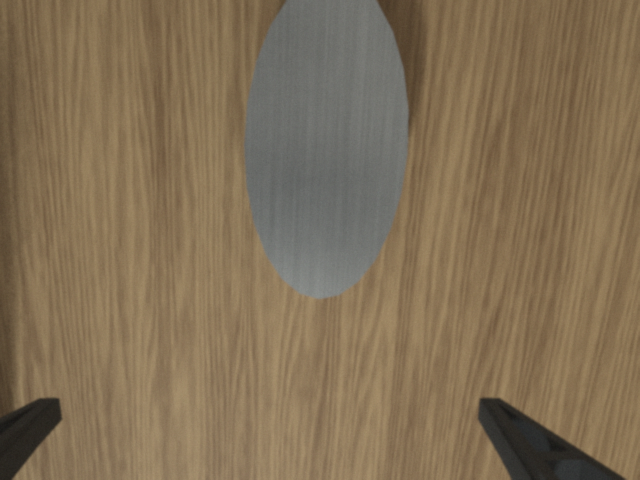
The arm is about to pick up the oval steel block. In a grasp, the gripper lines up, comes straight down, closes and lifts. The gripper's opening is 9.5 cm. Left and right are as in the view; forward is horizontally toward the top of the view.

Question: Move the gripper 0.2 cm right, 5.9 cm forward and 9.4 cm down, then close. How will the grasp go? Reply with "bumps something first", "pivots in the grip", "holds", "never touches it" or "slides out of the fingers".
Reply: holds

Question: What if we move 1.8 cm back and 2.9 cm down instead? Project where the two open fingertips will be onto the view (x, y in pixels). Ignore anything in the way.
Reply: [123, 404] and [439, 404]
